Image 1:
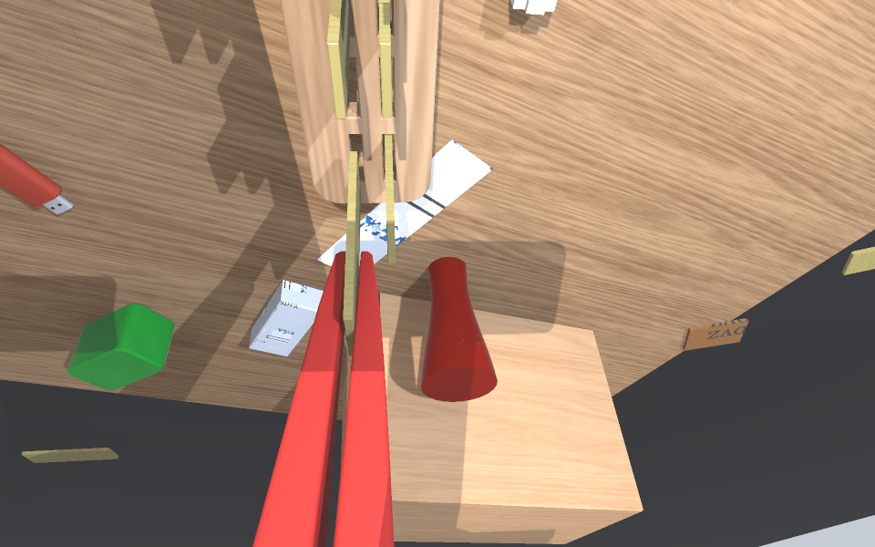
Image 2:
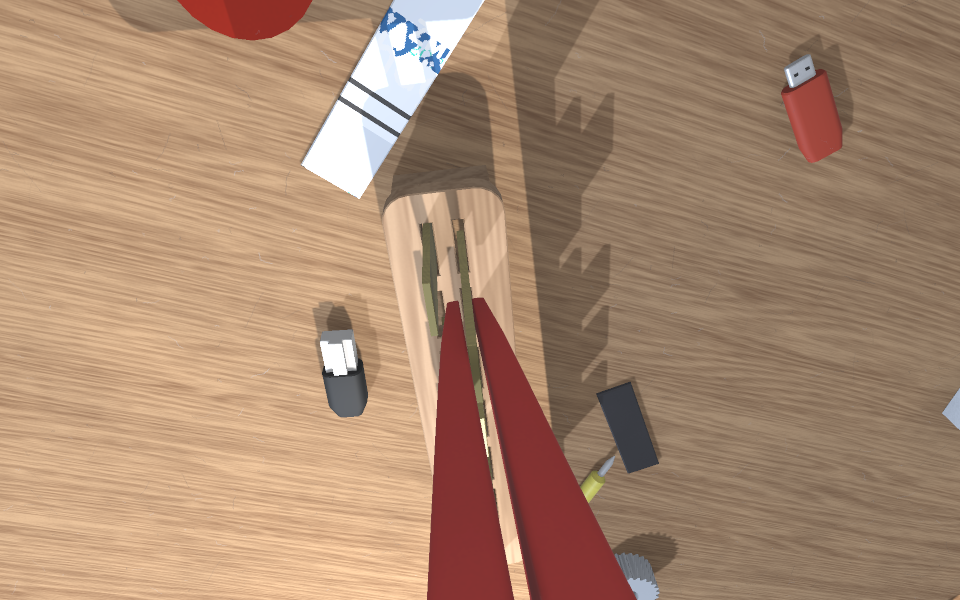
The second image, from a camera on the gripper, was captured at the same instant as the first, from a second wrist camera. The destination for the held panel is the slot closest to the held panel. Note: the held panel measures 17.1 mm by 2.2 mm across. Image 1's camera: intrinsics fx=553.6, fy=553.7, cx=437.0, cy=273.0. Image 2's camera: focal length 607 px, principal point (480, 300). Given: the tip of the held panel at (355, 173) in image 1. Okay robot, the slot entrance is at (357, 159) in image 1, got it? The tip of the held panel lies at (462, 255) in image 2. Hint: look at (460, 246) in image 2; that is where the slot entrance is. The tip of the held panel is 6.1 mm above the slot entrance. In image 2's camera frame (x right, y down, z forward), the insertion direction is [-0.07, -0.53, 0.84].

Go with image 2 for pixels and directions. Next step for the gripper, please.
It's lined up and straight, so slide it straight in.
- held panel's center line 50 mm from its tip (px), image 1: (351, 311)
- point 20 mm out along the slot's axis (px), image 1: (355, 206)
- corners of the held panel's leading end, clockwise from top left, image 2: (456, 230), (463, 229), (469, 278), (462, 279)
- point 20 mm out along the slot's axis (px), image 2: (464, 278)
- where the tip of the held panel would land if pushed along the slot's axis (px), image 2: (461, 246)
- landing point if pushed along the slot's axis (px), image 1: (355, 159)
